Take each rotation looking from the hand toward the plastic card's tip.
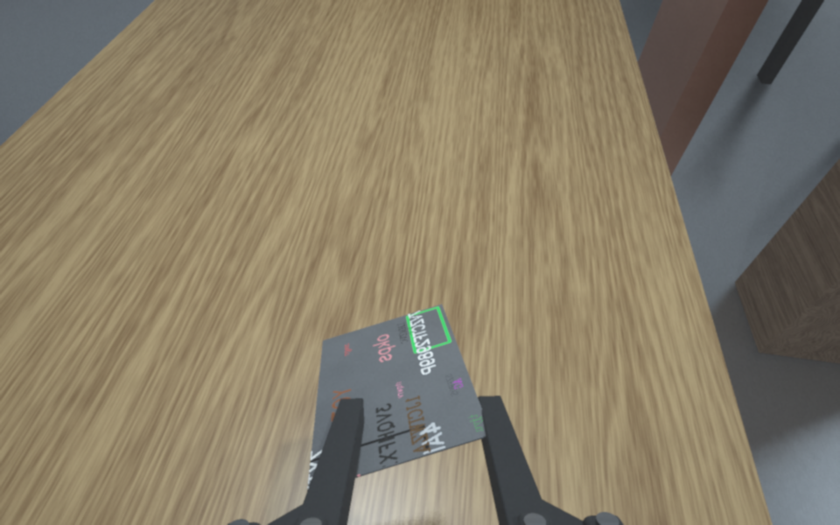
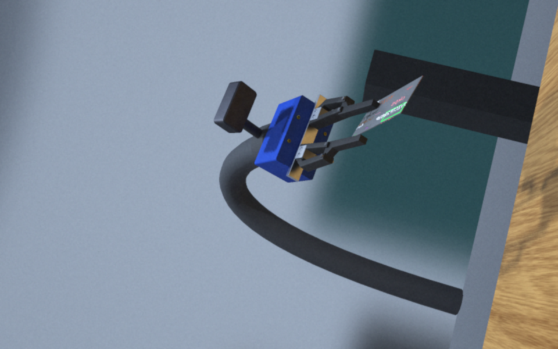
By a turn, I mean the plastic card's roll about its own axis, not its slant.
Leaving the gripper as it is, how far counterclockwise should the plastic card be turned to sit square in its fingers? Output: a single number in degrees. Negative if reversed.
-14.6
